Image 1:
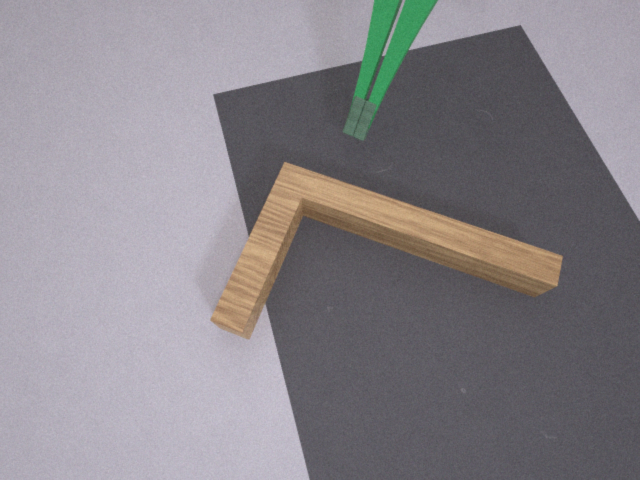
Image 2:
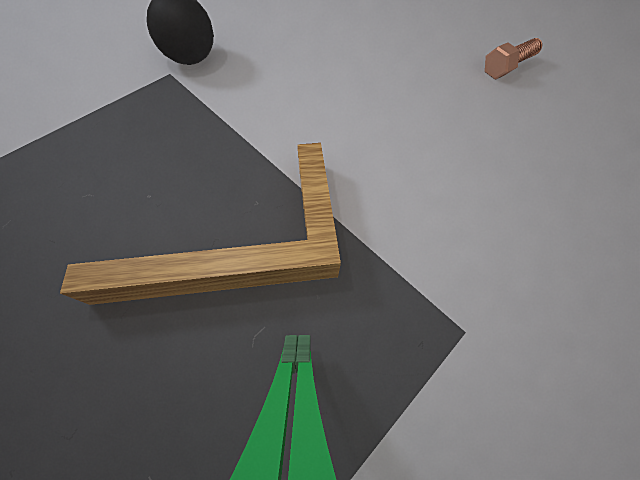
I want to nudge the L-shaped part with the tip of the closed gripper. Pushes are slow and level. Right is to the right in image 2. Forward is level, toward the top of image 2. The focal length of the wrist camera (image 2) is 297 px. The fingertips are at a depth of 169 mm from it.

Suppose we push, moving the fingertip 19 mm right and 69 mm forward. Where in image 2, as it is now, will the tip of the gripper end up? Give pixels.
[330, 234]

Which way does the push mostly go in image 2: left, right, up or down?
up

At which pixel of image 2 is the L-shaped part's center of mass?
[249, 244]

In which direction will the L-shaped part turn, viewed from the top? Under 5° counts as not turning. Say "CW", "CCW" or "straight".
CCW

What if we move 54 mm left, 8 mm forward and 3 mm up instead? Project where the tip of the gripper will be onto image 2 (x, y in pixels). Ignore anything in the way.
[202, 325]

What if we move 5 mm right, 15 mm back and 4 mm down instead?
[305, 370]

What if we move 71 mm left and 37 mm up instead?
[136, 328]

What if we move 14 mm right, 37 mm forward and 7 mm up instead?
[322, 274]
